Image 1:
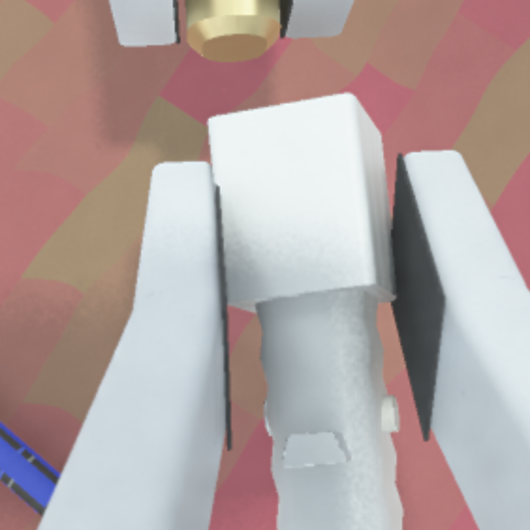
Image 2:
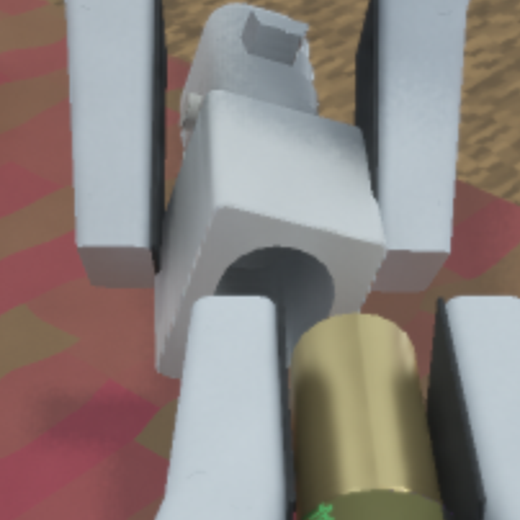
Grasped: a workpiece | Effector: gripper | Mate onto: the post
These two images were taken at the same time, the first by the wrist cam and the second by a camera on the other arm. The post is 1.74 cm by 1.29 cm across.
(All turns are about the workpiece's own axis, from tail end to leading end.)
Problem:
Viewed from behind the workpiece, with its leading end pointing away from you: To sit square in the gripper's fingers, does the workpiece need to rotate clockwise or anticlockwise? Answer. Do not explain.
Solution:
clockwise
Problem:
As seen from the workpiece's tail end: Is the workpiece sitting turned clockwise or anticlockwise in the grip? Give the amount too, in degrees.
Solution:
anticlockwise, 17 degrees
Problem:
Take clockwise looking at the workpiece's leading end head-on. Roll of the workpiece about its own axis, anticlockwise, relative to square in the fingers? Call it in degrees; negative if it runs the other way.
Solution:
-17
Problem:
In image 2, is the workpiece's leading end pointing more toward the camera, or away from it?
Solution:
toward
